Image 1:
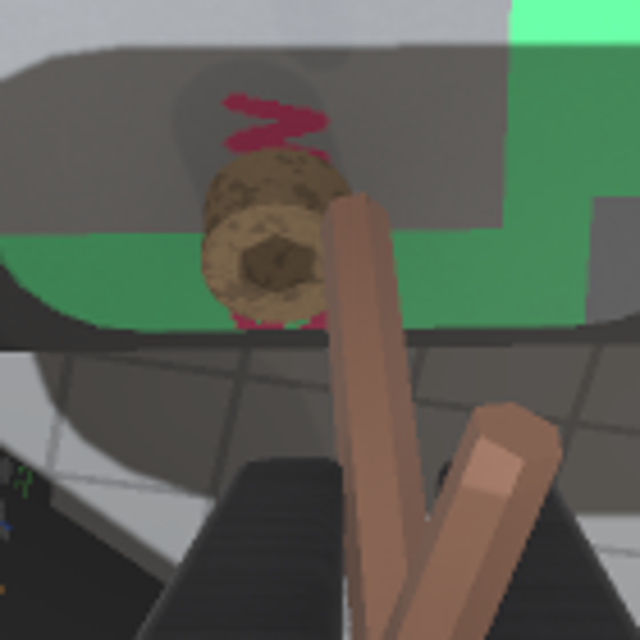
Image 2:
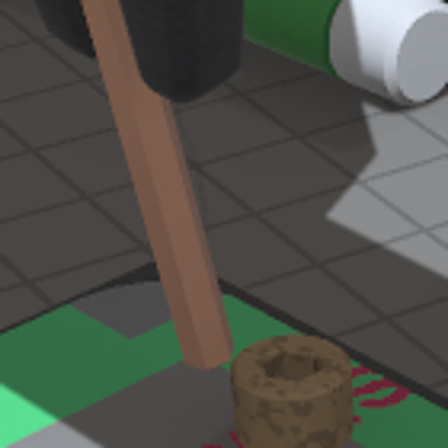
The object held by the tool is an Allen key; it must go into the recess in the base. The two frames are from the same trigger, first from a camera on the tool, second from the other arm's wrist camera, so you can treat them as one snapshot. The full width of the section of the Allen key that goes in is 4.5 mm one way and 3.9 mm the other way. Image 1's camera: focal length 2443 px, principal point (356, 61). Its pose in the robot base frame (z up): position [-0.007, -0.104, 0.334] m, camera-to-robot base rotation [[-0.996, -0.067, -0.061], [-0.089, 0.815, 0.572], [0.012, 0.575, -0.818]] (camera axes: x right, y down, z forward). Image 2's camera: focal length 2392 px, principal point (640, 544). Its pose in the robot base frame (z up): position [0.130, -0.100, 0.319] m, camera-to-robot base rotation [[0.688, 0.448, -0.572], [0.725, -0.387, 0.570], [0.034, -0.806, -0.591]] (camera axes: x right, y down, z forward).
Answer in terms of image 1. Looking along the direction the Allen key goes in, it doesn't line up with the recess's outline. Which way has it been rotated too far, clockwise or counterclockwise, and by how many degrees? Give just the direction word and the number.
clockwise 18.5

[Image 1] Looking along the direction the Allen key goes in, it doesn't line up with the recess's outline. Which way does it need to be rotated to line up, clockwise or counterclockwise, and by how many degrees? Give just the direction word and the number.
counterclockwise 18.5

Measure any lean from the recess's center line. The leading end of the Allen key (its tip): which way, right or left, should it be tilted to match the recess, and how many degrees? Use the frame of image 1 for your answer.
Right, 2.1°

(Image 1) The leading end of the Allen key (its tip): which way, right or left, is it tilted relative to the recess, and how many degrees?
Left, 2.1°

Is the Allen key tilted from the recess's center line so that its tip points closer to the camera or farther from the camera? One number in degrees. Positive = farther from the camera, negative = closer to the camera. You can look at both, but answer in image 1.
9.2

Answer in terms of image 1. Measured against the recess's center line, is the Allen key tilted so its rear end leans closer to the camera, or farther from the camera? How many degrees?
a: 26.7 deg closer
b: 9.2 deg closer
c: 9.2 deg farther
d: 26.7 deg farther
b

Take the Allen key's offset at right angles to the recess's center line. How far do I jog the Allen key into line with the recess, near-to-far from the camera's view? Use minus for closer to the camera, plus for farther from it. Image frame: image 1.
+4.5 mm

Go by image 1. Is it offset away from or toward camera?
Toward
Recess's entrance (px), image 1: (277, 268)
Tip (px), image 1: (354, 219)
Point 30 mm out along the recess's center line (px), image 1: (269, 616)
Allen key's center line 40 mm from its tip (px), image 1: (394, 616)
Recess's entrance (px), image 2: (290, 363)
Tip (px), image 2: (210, 356)
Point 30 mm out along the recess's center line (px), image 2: (270, 32)
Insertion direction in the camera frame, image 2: [-0.03, 0.81, 0.59]
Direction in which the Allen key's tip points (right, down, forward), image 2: [0.10, 0.74, 0.66]
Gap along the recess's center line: 0.5 mm
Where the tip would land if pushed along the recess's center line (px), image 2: (210, 361)
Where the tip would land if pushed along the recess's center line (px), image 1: (354, 214)

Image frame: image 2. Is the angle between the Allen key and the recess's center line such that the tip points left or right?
Right

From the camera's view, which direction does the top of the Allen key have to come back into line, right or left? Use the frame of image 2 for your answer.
Right
